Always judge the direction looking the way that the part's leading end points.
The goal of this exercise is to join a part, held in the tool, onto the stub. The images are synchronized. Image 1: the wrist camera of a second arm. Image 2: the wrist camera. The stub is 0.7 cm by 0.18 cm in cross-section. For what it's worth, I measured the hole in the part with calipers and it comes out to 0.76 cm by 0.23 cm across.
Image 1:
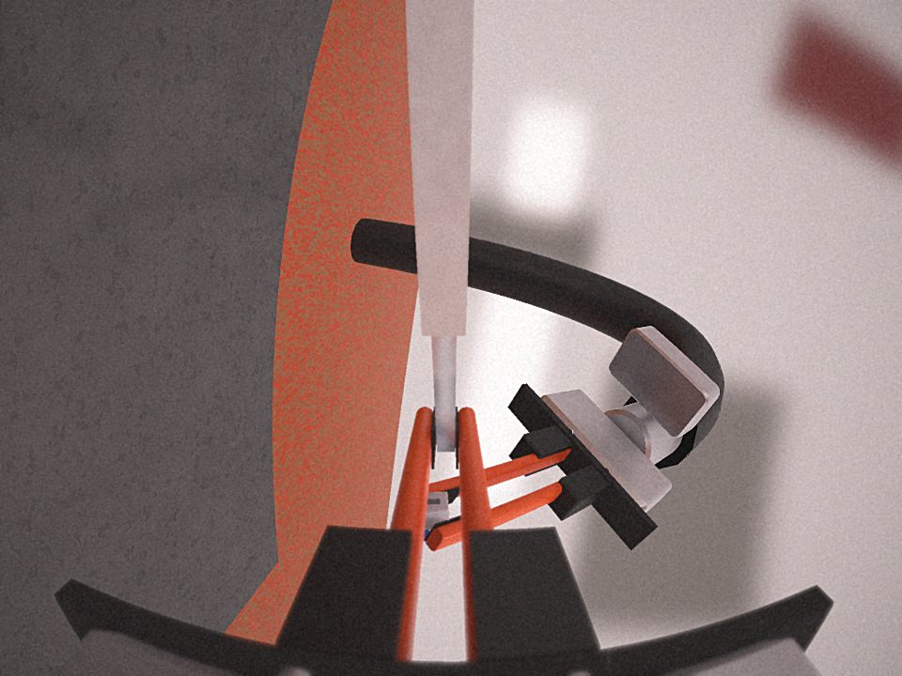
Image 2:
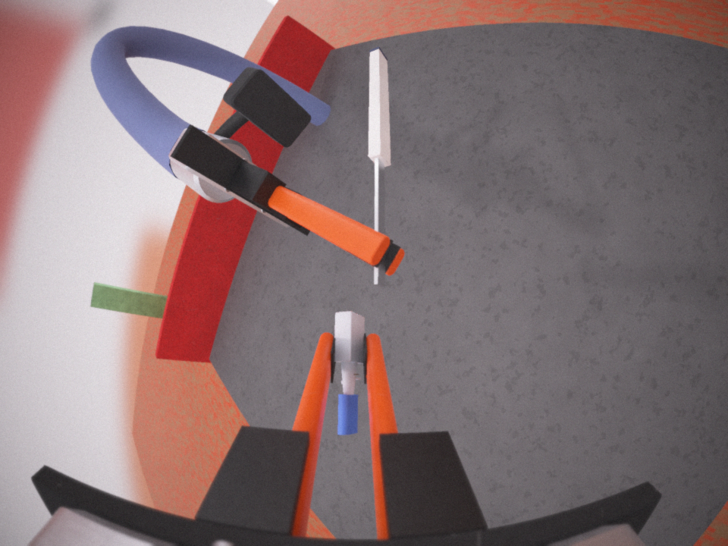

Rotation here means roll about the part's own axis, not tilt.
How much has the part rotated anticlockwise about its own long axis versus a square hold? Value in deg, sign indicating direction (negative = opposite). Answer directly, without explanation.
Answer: 28
